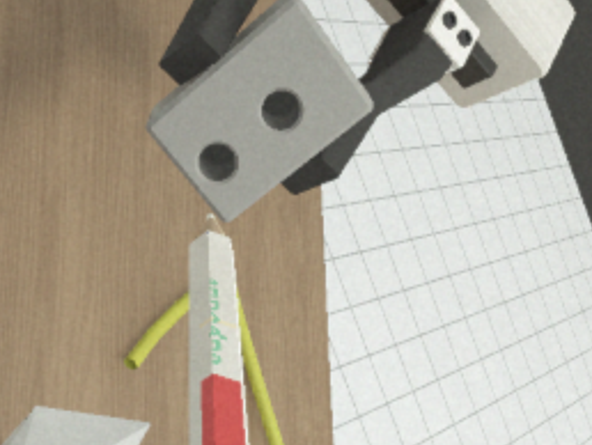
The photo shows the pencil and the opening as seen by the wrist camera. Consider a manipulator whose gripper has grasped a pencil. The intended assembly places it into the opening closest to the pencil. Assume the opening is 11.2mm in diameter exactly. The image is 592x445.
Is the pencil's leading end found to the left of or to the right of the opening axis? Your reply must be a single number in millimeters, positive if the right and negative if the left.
0
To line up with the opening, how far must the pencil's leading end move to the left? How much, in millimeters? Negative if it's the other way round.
0
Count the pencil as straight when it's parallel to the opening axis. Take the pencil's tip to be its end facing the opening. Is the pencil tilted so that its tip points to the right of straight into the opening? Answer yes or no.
no
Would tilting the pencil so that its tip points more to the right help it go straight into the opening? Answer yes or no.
yes
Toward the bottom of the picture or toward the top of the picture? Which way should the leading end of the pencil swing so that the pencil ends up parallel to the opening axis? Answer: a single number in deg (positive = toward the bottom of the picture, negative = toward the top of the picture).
7
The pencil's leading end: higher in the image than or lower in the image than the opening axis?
higher
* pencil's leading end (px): [210, 215]
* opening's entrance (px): [216, 163]
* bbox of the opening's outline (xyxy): [197, 144, 235, 182]
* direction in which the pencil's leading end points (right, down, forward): [-0.03, -0.59, 0.80]
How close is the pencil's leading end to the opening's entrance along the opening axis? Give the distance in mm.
Unclear from nearly end-on: roughly 47 to 77 mm. A side view would help.
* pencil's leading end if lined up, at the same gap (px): [211, 233]
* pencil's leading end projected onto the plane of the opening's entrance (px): [216, 148]
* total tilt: 7 deg
